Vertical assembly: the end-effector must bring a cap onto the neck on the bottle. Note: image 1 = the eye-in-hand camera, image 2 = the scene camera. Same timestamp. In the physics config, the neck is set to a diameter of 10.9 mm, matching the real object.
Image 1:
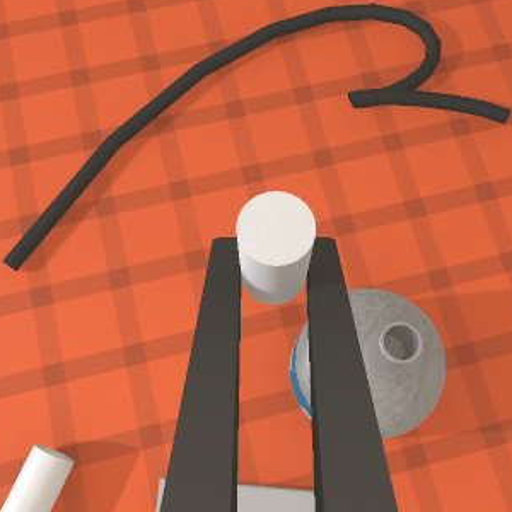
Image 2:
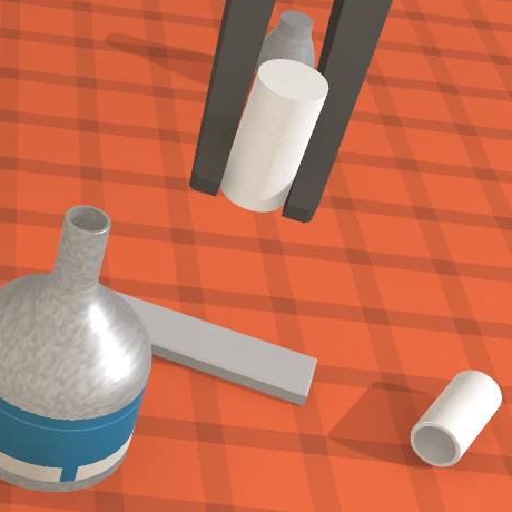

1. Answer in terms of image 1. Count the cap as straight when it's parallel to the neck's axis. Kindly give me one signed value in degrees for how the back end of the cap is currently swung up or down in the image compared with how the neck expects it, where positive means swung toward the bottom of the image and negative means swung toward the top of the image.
-2°
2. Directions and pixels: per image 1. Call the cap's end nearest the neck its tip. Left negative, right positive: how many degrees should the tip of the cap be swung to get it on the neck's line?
-2°
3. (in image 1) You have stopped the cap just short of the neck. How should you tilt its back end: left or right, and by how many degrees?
Right, 2°
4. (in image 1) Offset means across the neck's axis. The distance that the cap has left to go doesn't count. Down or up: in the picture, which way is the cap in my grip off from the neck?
up
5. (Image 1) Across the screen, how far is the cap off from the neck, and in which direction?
33.4 mm to the left
